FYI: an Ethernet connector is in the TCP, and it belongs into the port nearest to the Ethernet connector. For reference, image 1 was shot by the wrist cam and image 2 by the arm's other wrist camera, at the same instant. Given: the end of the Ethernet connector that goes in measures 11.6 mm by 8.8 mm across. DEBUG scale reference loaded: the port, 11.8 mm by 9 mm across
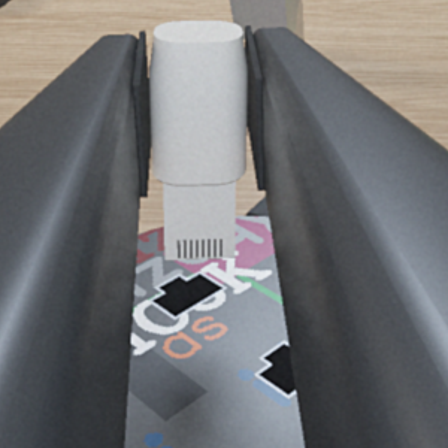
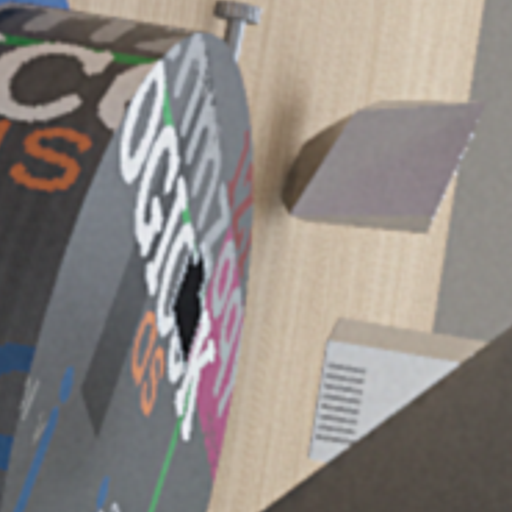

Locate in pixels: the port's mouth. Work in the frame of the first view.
(188, 294)

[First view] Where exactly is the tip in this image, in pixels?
(199, 249)

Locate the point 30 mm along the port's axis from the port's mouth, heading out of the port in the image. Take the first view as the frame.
(181, 149)

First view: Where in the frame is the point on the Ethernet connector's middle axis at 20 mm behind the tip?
(199, 142)

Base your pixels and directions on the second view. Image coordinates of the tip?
(322, 386)

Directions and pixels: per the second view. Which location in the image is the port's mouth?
(187, 309)

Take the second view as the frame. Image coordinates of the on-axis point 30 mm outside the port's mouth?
(495, 355)

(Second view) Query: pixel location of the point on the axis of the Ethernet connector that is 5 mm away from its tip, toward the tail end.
(376, 395)

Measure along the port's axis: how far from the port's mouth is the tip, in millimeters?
15 mm

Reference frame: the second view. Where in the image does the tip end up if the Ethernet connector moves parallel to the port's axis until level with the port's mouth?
(160, 362)

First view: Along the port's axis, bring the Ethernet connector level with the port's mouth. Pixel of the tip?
(202, 322)

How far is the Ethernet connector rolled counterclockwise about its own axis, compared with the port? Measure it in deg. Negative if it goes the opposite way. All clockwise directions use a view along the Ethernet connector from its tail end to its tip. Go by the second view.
-40.2

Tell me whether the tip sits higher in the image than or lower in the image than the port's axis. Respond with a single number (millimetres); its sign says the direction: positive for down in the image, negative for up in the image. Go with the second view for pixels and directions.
5

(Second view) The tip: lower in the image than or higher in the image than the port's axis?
Lower

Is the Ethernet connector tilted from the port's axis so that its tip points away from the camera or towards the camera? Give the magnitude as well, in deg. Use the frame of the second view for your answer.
1.8° towards

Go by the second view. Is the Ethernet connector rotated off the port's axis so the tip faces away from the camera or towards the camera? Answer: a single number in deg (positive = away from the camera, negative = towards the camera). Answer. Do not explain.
-1.8

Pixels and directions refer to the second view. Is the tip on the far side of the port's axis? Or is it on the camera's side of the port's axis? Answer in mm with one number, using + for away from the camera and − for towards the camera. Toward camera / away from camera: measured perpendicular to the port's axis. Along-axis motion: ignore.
-7

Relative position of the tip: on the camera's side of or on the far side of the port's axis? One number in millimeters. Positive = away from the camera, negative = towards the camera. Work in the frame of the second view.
-7

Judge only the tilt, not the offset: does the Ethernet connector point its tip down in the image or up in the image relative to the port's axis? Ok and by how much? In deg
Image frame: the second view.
1.1° up
